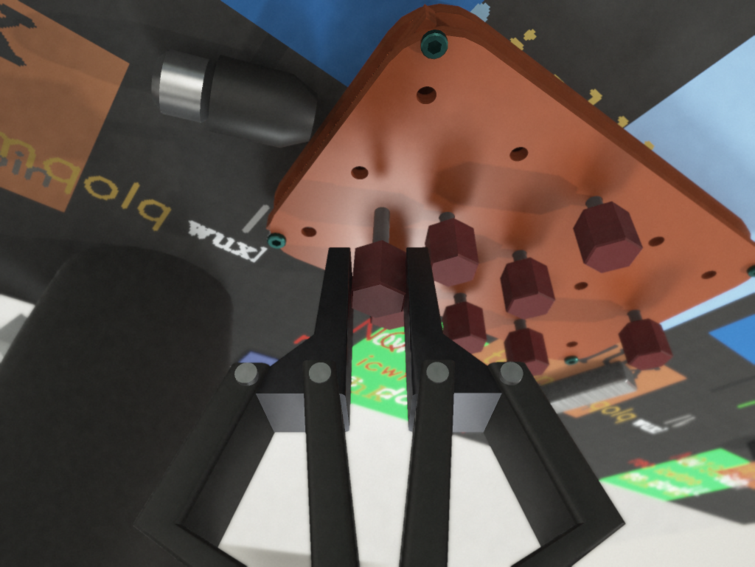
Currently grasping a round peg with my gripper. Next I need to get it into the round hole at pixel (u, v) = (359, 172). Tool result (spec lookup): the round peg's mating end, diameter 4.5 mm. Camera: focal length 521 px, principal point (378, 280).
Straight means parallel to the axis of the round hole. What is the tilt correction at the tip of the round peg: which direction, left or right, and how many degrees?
Left, 2°
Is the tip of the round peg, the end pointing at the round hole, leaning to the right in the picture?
Yes
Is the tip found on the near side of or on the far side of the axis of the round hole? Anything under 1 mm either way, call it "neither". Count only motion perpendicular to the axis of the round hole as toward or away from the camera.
far side
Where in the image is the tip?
(382, 212)
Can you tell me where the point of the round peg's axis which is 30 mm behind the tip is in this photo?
(377, 297)
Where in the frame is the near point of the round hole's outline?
(359, 166)
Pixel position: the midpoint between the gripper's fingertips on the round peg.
(378, 274)
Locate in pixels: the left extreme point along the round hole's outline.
(350, 172)
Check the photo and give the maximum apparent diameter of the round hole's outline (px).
17 px
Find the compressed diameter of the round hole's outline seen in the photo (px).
13 px
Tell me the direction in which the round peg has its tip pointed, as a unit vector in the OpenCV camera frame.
[0.04, -0.79, 0.62]
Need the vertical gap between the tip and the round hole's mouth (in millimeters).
7 mm
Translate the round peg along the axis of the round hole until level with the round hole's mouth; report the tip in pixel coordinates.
(381, 195)
